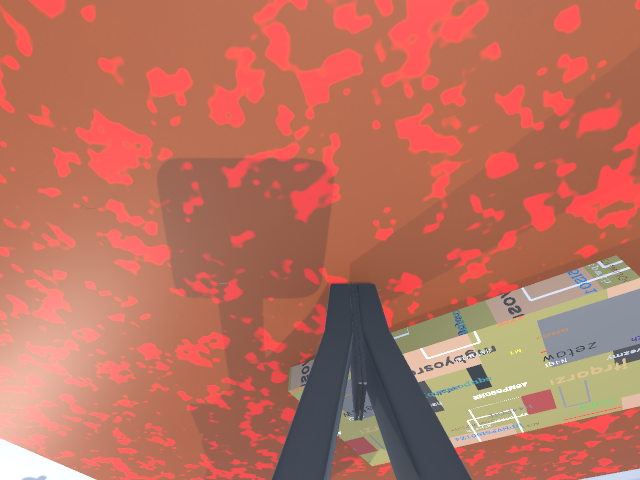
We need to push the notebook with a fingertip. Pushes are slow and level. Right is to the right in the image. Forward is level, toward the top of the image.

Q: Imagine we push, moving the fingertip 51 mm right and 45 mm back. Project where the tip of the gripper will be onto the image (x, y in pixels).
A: [464, 378]

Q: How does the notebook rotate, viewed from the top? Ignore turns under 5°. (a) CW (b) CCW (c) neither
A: c

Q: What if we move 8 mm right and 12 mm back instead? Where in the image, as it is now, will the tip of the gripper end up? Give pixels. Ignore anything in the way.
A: [370, 325]

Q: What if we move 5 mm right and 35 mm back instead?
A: [359, 363]
